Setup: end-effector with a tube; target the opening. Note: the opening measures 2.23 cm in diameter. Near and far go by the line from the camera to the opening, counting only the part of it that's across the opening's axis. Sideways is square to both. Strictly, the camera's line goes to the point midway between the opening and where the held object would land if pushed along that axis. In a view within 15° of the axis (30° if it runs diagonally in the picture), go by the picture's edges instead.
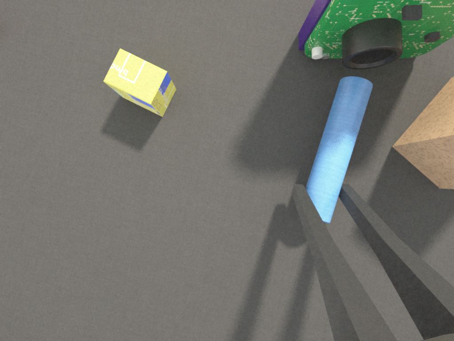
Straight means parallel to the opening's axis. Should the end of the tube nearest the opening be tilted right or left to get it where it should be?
left
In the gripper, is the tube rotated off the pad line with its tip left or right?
right
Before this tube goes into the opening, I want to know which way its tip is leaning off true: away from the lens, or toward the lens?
Away from the lens
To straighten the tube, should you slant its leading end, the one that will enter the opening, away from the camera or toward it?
toward
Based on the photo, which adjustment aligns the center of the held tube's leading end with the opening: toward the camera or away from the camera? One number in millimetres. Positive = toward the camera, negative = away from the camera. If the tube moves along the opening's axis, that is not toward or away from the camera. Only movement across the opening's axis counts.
14.6
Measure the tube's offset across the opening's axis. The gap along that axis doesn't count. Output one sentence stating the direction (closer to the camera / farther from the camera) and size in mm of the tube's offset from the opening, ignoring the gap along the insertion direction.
The tube is 14.6 mm farther from the camera.
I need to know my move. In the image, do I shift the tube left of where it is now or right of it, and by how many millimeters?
Right of it, 8.7 mm
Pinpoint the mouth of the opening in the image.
(371, 59)
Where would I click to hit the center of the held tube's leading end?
(355, 83)
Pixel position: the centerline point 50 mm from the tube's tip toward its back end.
(332, 158)
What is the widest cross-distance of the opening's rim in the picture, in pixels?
44 px
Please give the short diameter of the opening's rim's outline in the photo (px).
14 px
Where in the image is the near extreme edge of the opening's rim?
(371, 51)
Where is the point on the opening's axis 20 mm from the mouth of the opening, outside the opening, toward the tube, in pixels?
(372, 93)
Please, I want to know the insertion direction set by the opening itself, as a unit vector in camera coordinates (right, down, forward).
[-0.01, -1.00, 0.03]
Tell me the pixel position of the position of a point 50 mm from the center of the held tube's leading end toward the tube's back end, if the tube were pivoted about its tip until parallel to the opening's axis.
(358, 162)
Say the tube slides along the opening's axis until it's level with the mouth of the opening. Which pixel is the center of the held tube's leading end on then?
(355, 70)
